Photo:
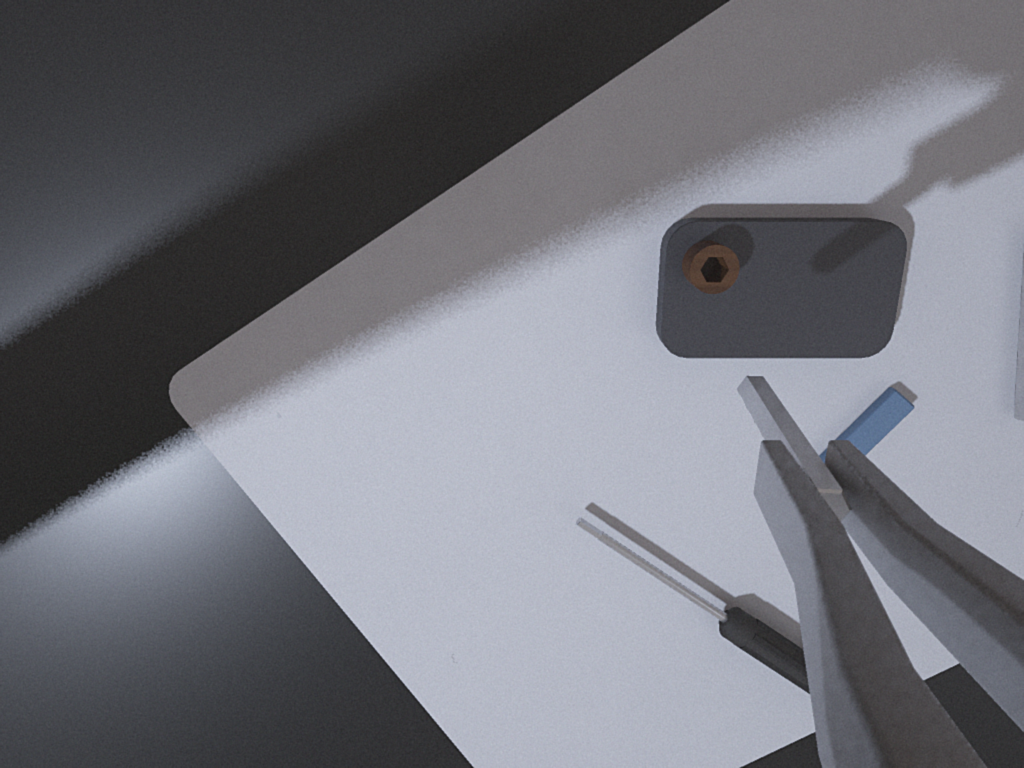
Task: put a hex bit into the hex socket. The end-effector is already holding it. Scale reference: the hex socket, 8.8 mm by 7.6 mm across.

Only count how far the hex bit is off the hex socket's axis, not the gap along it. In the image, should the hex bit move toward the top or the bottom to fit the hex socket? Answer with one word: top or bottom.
top
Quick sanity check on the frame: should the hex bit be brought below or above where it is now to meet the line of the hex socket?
Above
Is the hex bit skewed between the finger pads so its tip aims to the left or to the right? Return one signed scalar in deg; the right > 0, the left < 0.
6
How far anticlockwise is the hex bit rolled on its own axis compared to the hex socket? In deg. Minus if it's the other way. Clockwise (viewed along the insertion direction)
0
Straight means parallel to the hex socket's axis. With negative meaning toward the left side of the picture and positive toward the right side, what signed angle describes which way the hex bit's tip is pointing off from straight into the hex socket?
+6°
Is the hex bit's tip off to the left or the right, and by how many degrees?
The right, 6°
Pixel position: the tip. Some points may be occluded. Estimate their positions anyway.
[752, 388]
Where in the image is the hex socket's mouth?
[714, 269]
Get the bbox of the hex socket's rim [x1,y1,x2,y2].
[701, 257, 728, 282]
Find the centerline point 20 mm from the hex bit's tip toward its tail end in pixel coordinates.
[770, 416]
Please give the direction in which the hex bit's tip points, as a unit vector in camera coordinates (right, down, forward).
[0.11, -0.31, 0.94]
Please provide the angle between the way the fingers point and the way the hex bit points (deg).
7
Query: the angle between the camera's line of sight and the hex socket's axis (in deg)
18
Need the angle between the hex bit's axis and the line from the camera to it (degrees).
22
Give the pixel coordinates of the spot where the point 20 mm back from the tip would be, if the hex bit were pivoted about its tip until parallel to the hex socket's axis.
[779, 416]
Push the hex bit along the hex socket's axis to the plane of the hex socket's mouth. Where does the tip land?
[709, 344]
